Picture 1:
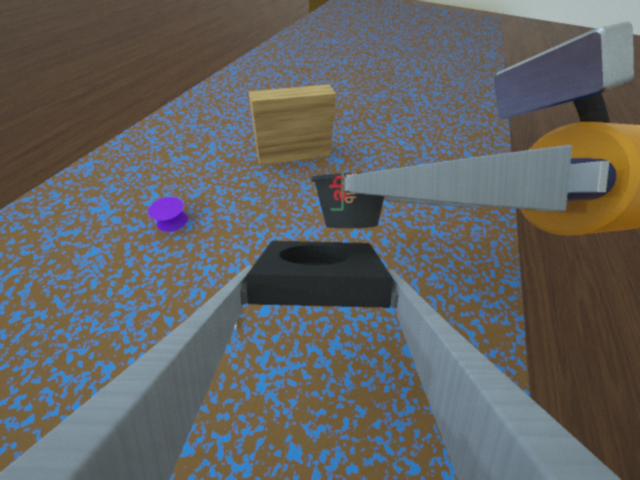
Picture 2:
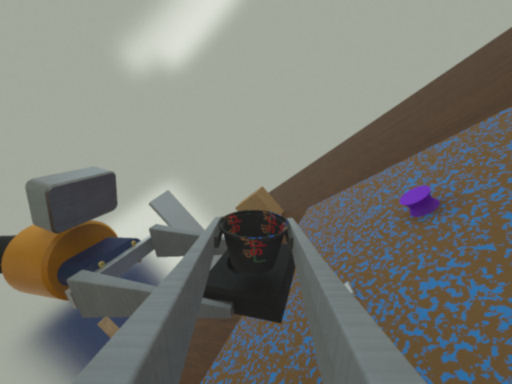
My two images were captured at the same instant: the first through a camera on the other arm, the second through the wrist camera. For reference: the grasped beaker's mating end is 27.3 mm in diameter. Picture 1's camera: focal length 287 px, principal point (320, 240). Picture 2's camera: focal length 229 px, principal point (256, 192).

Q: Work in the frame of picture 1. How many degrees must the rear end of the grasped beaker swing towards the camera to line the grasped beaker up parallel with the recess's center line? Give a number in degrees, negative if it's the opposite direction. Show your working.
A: If it were straight, the grasped beaker would be seen about 80° from end-on
It's seen about 84° from end-on
Its rear end leans 84 - 80 = 4° further from the camera, so its leading end points nearer to the camera
Answer: 4
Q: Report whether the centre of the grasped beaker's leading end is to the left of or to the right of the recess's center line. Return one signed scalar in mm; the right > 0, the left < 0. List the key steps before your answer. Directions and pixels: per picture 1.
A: Leading end at (351, 225), recess at (314, 254)
Gap along the axis ≈ 13.4 mm
Pushed straight in, it lands at (350, 250)
Its miss has a component of 35.9 px to the right
Scale that way ≈ 1.91 px/mm
Offset = 35.9 / 1.91 = 18.8 mm
Answer: 18.8
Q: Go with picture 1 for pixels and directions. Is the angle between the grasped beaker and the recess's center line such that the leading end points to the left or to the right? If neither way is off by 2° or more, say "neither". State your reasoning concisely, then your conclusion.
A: Leading end at (351, 225)
10 mm back along its center line: (351, 206)
If it were straight, that would be at (352, 206)
The difference has a component of 1.1 px to the left
At about 1.92 px/mm, that's 1.1 / 1.92 = 0.6 mm
Its rear end leans asin(0.6 / 10) = 3° that way, so its leading end points to the right
Answer: right
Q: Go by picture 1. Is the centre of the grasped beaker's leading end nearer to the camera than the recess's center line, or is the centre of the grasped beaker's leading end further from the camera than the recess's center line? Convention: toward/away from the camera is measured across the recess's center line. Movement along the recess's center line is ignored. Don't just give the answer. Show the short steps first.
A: Picture 1: leading end at (351, 225), recess at (314, 254)
Picture 2: leading end at (253, 260), recess at (251, 259)
Let g be the gap along the axis, d the offset away from picture 1's camera, and s the offset to the right in picture 1
s ≈ 18.8 mm
In picture 1 it looks 15.4 mm out along the axis: 0.96 g + 0.28 d - 0.02 s = 15.4
In picture 2 it looks 1.2 mm across the axis (right is positive): 0.91 d - 0.42 s = 1.2
Solving: g = 13.5 mm, d = 10.0 mm
Answer: further
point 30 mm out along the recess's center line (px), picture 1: (315, 194)
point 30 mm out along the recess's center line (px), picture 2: (247, 221)
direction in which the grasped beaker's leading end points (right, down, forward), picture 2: [-0.02, 0.96, 0.28]
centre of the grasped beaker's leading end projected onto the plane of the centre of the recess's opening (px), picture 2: (255, 278)
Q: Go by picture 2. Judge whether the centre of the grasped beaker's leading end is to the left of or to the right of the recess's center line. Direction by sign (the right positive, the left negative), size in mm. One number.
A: 1.3
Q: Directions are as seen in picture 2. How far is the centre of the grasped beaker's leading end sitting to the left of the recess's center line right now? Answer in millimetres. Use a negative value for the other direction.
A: -1.3
